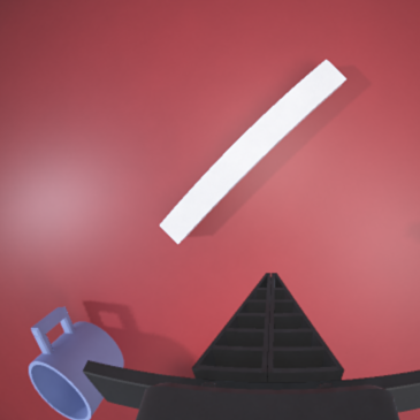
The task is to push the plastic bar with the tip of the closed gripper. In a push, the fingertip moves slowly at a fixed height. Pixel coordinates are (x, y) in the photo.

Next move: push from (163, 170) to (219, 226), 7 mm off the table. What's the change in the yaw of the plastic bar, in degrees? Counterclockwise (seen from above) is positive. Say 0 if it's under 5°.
25
